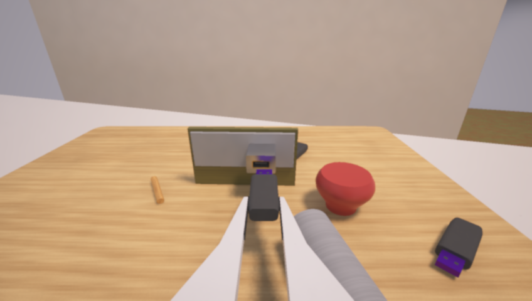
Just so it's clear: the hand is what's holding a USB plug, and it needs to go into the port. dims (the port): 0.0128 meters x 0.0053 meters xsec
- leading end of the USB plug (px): (264, 171)
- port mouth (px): (260, 164)
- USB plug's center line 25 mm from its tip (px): (264, 189)
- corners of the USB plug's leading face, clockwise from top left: (256, 169), (272, 169), (272, 174), (256, 174)
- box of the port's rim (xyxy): [252, 161, 269, 167]
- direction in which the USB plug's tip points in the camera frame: [0.00, -0.39, 0.92]
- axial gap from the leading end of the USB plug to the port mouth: 8.2 mm
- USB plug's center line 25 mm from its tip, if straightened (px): (262, 190)
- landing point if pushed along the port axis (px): (264, 166)

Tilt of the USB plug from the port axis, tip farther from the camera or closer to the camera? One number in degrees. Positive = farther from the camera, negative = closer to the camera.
2

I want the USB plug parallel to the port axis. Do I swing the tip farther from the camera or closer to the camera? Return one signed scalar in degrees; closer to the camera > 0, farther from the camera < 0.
2

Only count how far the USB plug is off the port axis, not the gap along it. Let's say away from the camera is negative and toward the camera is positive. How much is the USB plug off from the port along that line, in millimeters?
-1.5 mm
